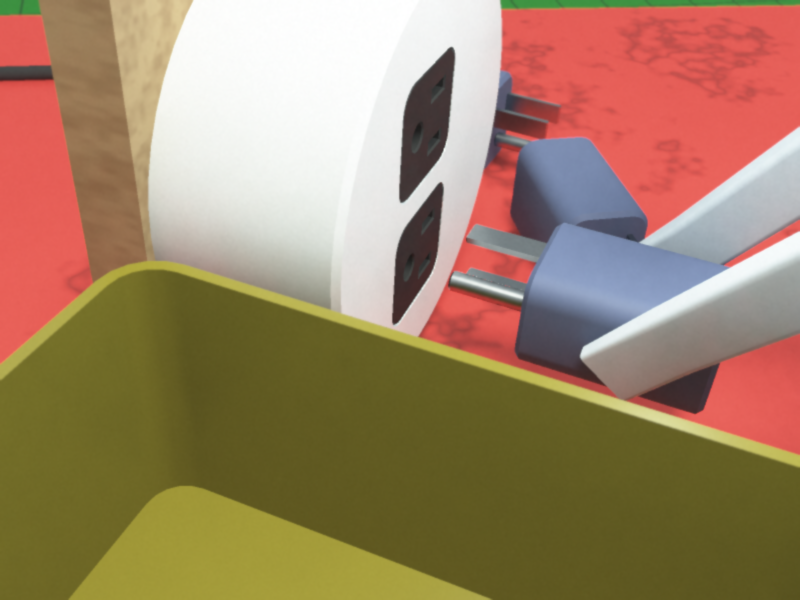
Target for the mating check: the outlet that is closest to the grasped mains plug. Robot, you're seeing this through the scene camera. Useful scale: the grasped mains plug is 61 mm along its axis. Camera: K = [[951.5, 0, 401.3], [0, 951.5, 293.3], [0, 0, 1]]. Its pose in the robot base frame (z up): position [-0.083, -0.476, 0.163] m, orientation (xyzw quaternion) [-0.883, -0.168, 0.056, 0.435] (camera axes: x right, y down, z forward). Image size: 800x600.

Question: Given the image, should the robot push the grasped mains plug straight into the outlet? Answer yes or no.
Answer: Yes. It's lined up and straight, so push it straight in.

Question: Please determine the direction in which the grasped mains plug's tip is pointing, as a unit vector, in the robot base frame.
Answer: [-1.00, 0.05, 0.00]

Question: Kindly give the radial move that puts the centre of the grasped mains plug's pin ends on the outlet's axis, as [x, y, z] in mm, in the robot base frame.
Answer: [0.0, 0.0, 0.2]

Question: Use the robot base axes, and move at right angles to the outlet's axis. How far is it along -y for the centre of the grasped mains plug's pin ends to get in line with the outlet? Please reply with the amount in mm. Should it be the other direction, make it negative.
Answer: 0.0

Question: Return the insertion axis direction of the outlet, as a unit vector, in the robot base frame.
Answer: [-1.00, 0.04, 0.00]
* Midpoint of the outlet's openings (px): (418, 254)
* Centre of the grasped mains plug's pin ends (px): (459, 266)
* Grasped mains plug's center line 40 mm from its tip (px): (629, 315)
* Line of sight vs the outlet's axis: 74°
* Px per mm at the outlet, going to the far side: 1.1
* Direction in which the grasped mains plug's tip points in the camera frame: [-0.92, -0.28, 0.28]
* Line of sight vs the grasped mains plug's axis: 77°
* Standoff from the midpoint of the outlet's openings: 10.4 mm
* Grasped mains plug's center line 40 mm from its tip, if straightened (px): (629, 314)
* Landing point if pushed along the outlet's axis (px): (418, 254)
